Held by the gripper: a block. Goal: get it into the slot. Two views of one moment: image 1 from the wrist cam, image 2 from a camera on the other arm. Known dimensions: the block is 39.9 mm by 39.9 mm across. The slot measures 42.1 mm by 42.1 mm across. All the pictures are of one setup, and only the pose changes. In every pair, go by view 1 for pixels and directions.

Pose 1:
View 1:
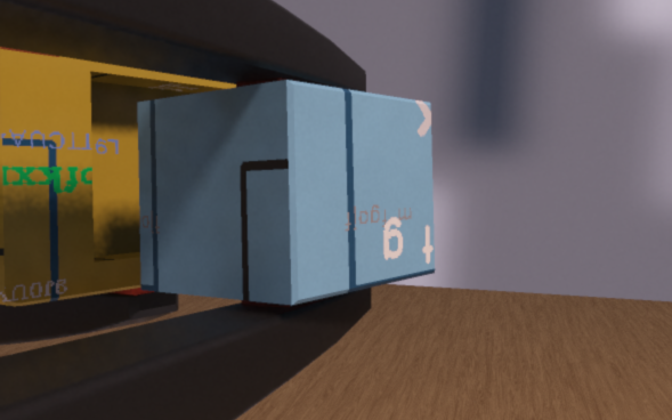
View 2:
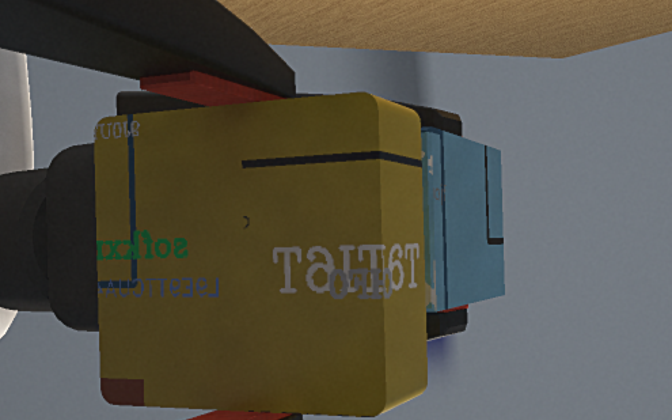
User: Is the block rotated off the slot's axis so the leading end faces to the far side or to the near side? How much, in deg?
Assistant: 0°
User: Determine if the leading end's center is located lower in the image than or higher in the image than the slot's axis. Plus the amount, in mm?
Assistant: lower, 6.8 mm
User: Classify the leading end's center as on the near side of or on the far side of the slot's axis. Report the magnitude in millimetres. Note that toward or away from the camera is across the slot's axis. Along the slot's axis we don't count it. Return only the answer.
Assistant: far side, 0.8 mm
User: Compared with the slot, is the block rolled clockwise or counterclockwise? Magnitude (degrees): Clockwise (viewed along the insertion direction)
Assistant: 0°

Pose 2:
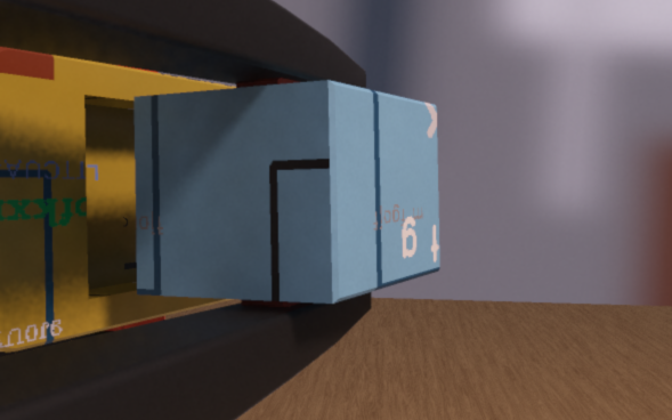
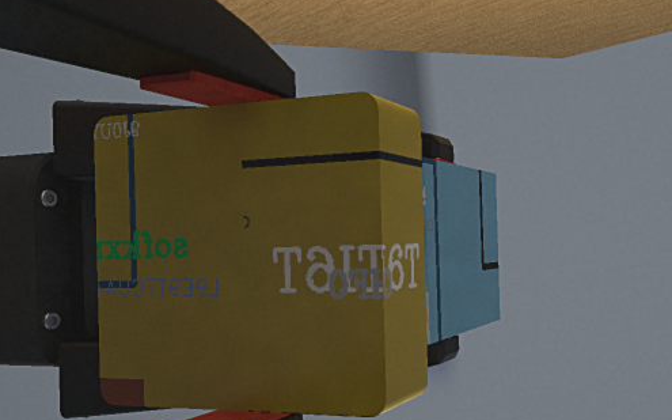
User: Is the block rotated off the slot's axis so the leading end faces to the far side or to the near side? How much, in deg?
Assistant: 0°
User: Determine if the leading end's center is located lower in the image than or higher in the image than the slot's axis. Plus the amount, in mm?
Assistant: 0.0 mm
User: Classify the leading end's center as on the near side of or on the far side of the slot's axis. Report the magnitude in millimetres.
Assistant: 0.0 mm
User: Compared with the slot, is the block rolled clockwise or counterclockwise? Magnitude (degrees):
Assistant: 0°
